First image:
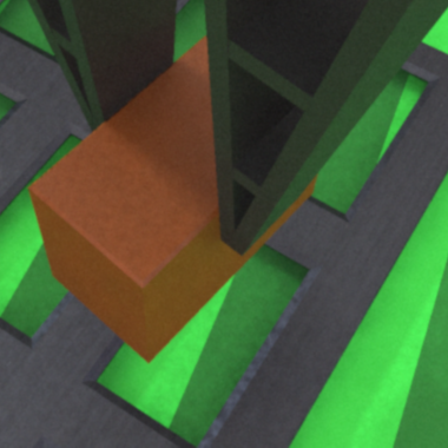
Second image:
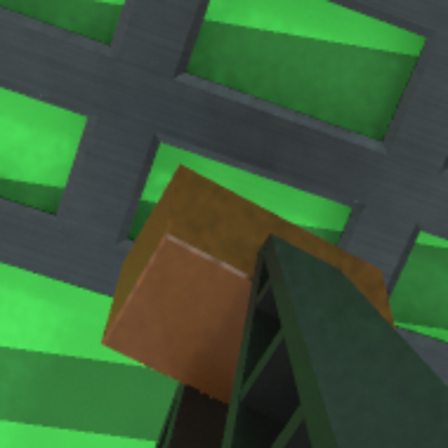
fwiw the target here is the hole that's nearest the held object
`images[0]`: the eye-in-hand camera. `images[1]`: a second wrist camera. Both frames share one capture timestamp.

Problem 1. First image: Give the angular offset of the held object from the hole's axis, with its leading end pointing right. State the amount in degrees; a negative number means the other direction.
0
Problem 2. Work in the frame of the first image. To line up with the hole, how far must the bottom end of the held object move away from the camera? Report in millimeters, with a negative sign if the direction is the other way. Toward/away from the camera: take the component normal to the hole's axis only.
-3.2
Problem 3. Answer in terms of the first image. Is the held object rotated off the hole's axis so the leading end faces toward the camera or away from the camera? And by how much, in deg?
away, 1°
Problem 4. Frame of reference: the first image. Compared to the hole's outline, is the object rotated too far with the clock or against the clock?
with
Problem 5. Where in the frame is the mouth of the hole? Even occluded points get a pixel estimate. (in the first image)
[207, 321]
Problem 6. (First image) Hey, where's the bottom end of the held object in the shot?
[186, 234]
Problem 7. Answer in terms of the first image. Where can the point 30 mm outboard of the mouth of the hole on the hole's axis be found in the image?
[211, 254]
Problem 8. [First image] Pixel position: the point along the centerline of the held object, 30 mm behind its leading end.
[188, 145]
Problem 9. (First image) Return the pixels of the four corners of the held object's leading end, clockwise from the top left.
[57, 277], [219, 127], [308, 194], [148, 360]
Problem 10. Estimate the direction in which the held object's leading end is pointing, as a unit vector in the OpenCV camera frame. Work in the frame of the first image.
[-0.03, 0.54, 0.84]
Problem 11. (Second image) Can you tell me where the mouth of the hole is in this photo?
[239, 225]
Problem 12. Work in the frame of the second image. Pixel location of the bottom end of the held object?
[252, 264]
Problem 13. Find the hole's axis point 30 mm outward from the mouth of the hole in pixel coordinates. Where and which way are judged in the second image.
[240, 286]
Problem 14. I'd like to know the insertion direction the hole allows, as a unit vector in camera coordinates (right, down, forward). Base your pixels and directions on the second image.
[-0.02, -0.40, 0.92]
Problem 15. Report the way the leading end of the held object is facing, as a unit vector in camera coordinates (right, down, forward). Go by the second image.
[0.00, -0.41, 0.91]
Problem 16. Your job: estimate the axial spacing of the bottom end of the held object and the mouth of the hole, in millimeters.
30.9 mm
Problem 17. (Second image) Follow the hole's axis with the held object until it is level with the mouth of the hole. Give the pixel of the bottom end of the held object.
[250, 204]
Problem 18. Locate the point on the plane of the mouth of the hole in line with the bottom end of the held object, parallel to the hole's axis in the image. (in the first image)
[186, 305]
